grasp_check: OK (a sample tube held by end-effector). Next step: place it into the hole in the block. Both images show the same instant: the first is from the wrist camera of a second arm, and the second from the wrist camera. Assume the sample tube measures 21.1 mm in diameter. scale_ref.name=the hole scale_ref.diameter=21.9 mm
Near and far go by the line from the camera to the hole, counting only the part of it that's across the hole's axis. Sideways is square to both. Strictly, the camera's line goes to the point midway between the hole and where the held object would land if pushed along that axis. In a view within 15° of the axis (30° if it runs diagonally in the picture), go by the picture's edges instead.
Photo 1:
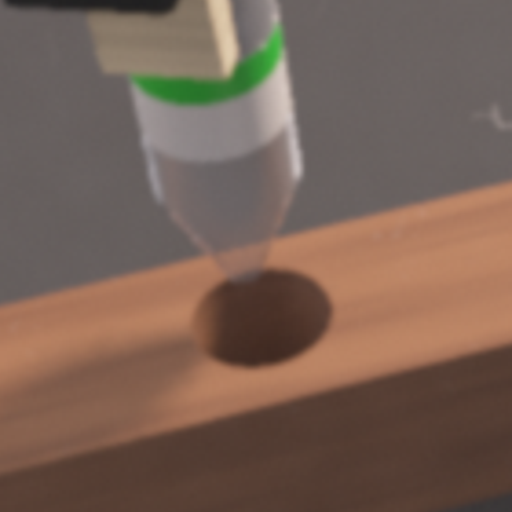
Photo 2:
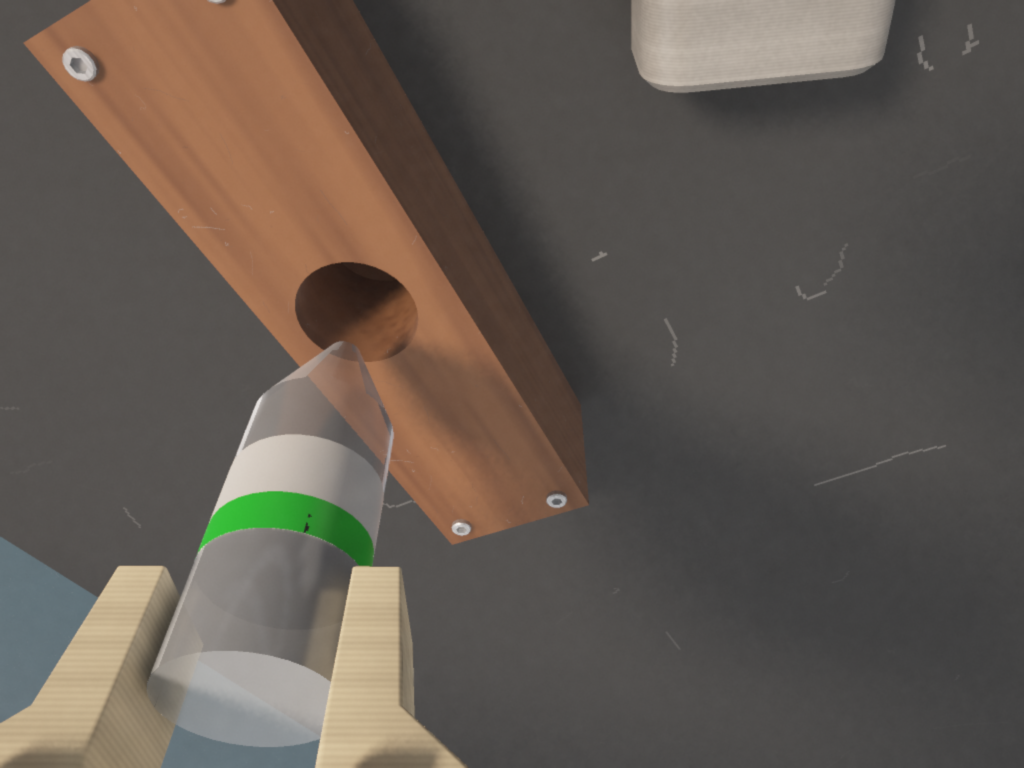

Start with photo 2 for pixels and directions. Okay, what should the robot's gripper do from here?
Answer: Shift the sample tube 1.8 mm toward the camera. Then guide it straight in.
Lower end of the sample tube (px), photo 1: (243, 269)
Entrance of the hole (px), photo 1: (261, 316)
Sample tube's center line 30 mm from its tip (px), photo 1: (216, 116)
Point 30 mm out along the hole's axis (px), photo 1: (233, 167)
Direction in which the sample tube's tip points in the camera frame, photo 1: [0.07, 0.76, 0.65]
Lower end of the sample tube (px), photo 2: (344, 353)
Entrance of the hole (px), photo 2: (356, 314)
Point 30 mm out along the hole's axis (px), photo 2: (322, 433)
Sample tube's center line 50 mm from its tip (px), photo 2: (274, 609)
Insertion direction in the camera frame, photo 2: [0.01, -0.66, 0.75]
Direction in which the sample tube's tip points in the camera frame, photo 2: [0.00, -0.64, 0.76]
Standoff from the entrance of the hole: 9.0 mm
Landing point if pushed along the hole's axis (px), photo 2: (353, 322)
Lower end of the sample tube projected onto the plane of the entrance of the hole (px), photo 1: (252, 312)
